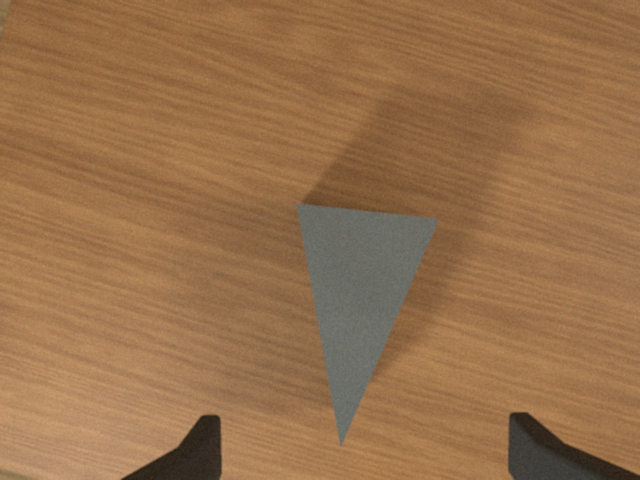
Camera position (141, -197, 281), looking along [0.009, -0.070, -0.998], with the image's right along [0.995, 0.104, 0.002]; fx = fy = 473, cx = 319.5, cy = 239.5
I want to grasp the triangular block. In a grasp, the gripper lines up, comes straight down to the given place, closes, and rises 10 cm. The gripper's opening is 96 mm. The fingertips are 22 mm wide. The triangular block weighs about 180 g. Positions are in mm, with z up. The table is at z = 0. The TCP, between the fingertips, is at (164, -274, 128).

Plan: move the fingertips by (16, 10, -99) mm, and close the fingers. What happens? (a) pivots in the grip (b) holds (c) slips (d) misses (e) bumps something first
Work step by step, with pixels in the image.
Open fingertips: (289, 339) and (466, 338)
Their height above the table: 29 mm
Way in: clear.
The fingers overlap it by 16 mm from their tips.
Width at the pads: 34 mm
Once gripped, the pads press on it about 15° from head-on.
Weight: about 180 g
Center of mass: (355, 284), 29 mm horizontally from the middle of where it's gripped
The pads can hold that.
Answer: b
